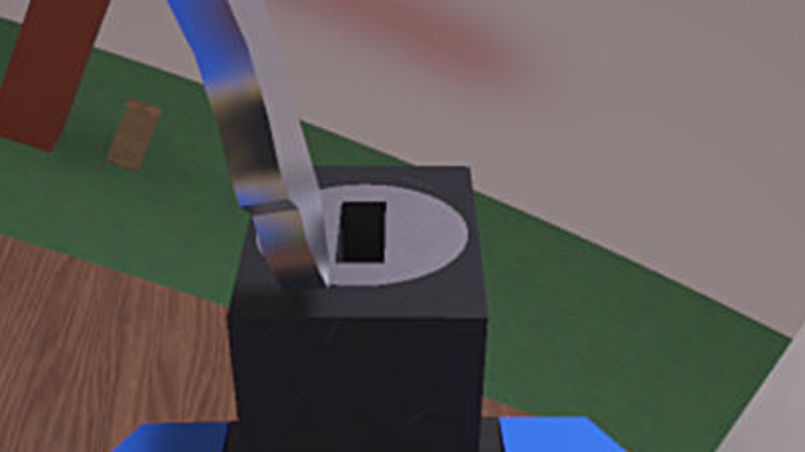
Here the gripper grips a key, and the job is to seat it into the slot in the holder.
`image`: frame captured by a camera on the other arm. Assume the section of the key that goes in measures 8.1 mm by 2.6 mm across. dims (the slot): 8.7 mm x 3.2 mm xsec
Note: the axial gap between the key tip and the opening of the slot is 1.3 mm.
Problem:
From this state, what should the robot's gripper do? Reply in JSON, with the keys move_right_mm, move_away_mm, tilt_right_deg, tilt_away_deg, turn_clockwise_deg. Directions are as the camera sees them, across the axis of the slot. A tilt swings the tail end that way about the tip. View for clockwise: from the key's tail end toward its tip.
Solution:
{"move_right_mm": 3.5, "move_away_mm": 7.6, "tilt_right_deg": 10, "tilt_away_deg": 15, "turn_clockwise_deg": 0}
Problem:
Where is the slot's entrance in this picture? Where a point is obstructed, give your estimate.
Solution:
(361, 231)
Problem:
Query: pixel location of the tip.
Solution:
(307, 275)
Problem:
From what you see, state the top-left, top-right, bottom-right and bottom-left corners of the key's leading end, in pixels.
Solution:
(287, 264), (329, 258), (328, 287), (285, 293)
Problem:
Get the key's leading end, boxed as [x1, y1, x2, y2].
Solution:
[285, 258, 329, 293]
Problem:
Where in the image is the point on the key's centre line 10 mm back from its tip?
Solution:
(266, 152)
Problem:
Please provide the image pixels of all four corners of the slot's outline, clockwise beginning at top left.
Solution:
(341, 202), (386, 202), (384, 264), (334, 264)
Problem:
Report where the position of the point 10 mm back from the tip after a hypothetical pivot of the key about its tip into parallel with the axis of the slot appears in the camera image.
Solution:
(300, 124)
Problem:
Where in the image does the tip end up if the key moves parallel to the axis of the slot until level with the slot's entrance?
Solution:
(308, 293)
